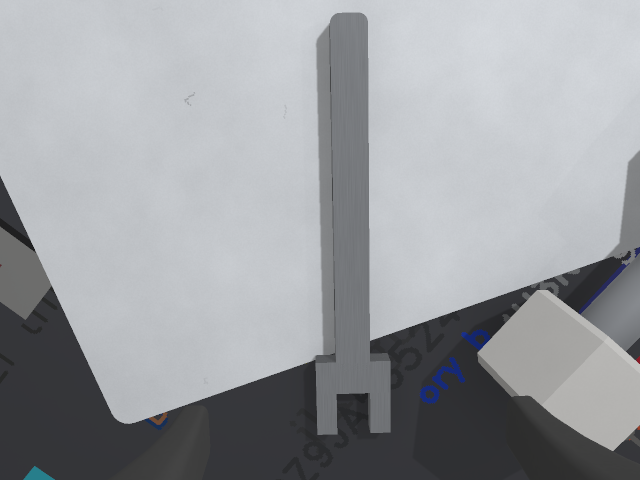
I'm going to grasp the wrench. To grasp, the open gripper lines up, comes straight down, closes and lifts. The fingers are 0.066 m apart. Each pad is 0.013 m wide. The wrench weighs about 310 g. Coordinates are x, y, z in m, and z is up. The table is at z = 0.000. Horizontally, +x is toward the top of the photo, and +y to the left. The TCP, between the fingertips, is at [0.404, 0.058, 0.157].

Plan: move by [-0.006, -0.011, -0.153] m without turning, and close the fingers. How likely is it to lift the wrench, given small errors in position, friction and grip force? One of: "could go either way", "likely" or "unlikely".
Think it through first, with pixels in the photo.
Open fingertips: [285, 279] and [418, 276]
Their height above the table: 0.003 m
Way in: clear.
The fingers overlap it by 0.007 m from their tips.
Width at the pads: 0.016 m
Once gripped, the pads press on it head-on.
Weight: about 310 g
Center of mass: [350, 255], 0.012 m horizontally from the middle of where it's gripped
The pads can hold that.
Answer: likely
